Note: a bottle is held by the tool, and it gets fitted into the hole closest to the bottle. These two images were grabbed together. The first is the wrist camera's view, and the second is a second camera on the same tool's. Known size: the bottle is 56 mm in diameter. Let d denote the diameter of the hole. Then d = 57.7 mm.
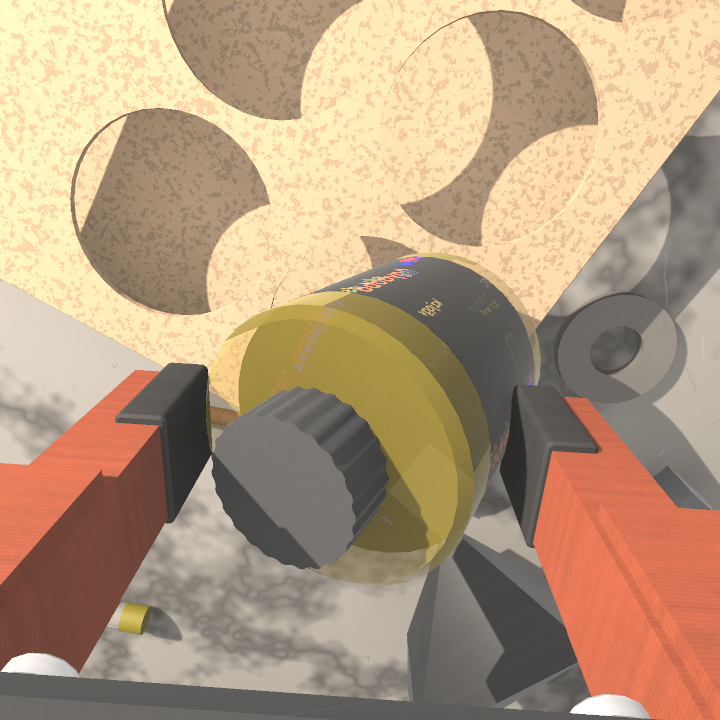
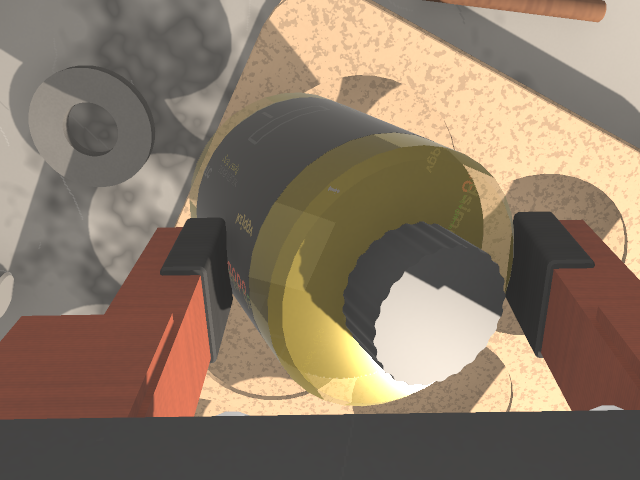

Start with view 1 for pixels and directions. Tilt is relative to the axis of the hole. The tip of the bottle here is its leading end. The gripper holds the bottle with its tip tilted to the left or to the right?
The tip is tilted to the right.

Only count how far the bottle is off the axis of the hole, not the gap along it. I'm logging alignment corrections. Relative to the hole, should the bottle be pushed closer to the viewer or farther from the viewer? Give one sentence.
It should be pushed closer to the viewer.

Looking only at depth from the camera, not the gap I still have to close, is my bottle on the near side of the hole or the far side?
It's on the far side.

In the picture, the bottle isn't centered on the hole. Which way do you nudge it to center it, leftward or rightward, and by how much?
Leftward, 20.4 mm

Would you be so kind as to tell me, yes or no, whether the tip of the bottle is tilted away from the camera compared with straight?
Yes

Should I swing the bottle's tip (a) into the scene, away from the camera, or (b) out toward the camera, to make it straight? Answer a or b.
b
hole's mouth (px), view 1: x=363, y=332
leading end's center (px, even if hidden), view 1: x=436, y=353
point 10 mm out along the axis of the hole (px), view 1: x=362, y=343
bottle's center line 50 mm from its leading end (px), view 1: x=350, y=430
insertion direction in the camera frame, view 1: [0.04, -0.36, 0.93]
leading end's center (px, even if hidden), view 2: x=288, y=193
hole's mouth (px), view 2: x=359, y=173
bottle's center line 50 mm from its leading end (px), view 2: x=375, y=264
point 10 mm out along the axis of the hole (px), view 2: x=361, y=184
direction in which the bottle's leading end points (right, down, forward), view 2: [-0.42, -0.36, 0.83]
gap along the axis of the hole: 15.3 mm
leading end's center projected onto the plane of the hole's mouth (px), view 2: x=291, y=175
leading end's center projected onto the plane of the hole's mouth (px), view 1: x=431, y=335
